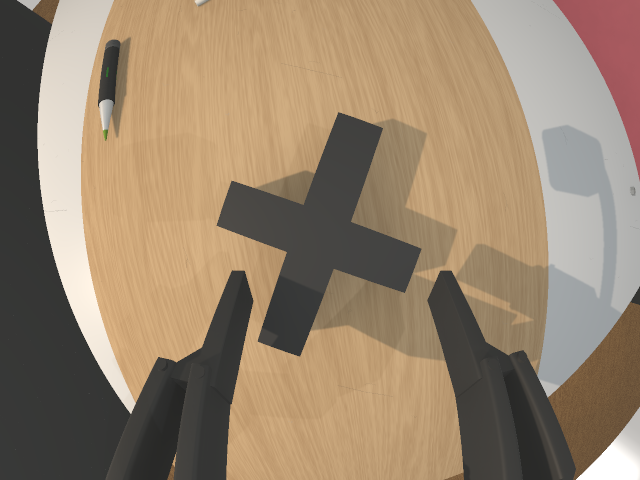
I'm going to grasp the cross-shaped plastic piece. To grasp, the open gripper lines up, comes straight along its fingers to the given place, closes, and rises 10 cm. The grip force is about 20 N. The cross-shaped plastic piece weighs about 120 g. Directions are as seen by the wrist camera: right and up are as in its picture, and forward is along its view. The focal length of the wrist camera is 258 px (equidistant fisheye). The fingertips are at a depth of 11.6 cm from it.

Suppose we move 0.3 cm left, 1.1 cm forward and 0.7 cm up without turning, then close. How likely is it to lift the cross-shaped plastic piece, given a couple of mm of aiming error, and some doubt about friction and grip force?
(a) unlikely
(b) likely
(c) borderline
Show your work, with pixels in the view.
Open fingertips: (248, 269) and (420, 269)
Their height above the table: 2.0 cm
Way in: clear.
The fingers overlap it by 2.2 cm from their tips.
Width at the pads: 7.1 cm
Once gripped, the pads press on it about 10° from head-on.
Weight: about 120 g
Center of mass: (319, 235)
The pads can hold that.
Answer: b
